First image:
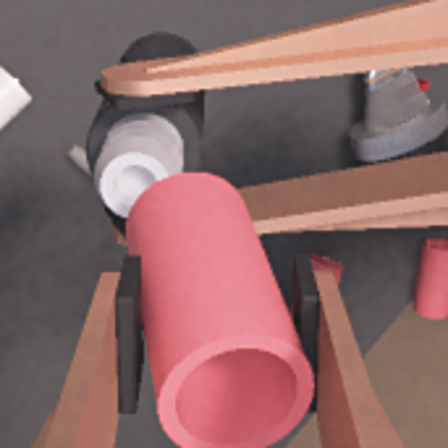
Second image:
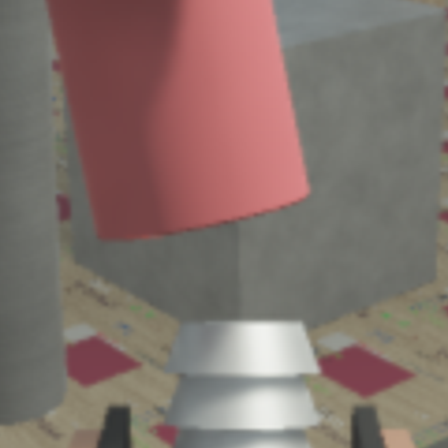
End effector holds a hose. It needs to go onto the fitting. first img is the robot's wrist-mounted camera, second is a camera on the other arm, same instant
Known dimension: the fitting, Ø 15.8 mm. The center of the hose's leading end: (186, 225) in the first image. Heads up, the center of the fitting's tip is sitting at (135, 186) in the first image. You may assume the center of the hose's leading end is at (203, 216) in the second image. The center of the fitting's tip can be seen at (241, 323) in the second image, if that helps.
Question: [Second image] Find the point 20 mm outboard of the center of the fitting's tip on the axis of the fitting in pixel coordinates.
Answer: (241, 127)
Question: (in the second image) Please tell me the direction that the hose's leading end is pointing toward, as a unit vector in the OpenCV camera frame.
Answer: [0.20, 0.97, 0.11]
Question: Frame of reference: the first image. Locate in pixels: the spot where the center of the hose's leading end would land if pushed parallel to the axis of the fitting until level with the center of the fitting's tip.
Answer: (188, 203)
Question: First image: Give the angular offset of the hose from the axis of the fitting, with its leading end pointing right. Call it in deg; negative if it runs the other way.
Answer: -12.3
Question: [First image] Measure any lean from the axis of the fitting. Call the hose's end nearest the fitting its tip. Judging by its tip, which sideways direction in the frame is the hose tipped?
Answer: Left
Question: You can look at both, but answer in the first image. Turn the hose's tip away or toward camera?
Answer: away
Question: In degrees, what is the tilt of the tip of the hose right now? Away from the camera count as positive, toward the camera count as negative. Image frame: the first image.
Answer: -9.5°
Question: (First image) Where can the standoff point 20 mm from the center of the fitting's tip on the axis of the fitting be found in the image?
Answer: (125, 228)
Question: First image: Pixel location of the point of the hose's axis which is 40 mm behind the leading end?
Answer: (234, 389)
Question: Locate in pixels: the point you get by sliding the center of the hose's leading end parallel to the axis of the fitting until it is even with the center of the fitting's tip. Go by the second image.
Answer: (203, 324)
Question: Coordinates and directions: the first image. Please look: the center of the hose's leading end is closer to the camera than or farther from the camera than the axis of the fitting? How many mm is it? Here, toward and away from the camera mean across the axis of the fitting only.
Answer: Farther, 1.7 mm
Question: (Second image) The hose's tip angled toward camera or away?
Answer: away
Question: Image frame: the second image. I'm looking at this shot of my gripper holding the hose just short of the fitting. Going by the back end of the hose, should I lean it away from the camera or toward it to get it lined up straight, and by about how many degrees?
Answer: Away from the camera, 10.2°
